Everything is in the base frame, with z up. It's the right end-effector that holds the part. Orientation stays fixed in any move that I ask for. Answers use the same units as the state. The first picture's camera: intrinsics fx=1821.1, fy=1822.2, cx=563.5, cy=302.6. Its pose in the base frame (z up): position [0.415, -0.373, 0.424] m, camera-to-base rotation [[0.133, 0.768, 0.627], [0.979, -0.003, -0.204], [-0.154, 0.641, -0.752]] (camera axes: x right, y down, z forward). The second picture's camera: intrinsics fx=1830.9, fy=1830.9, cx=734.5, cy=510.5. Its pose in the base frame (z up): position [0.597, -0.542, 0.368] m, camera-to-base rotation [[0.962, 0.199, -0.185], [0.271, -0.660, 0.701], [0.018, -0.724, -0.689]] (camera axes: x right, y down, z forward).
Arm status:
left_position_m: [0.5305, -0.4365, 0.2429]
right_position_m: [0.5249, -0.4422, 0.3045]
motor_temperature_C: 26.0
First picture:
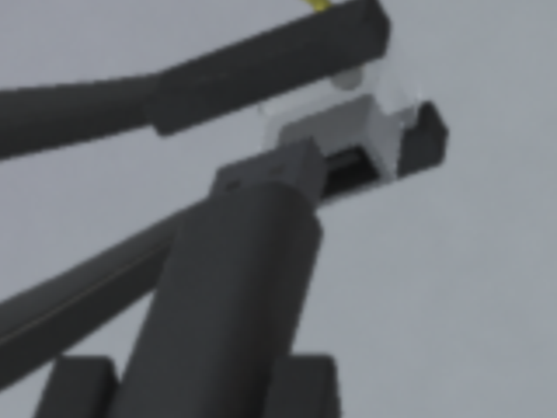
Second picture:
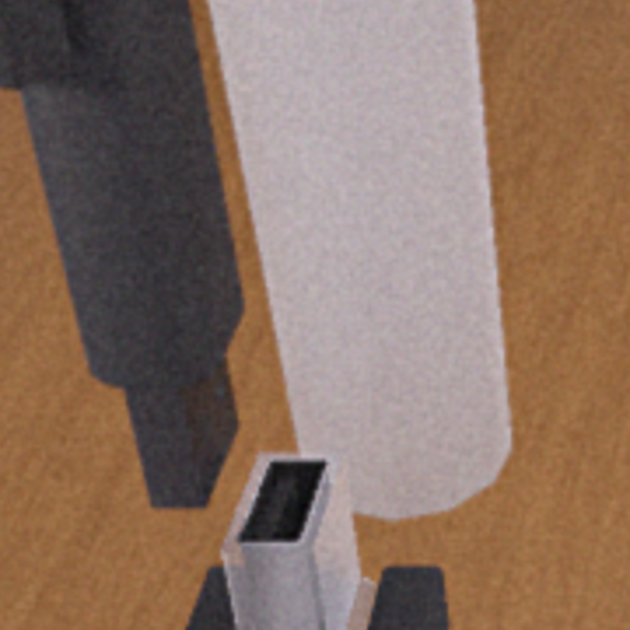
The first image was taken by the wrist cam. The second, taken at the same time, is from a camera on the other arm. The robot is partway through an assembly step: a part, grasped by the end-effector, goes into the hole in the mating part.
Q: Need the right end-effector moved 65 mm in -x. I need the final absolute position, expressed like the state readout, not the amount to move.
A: [0.4599, -0.4422, 0.3045]
